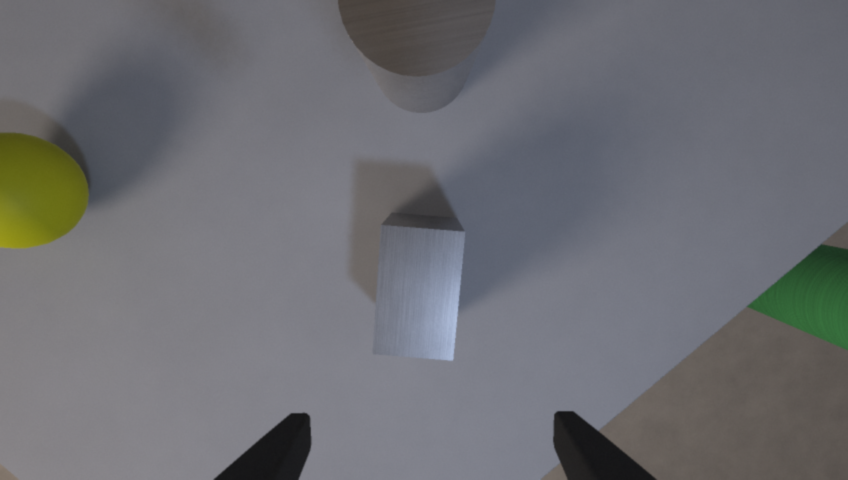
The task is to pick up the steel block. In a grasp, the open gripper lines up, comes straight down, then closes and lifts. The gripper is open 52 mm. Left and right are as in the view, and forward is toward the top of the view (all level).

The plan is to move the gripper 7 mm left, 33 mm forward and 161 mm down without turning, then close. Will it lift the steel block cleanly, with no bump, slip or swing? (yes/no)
no

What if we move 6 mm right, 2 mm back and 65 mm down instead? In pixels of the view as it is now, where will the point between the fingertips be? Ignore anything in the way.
(447, 331)

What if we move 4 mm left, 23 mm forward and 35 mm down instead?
(416, 283)
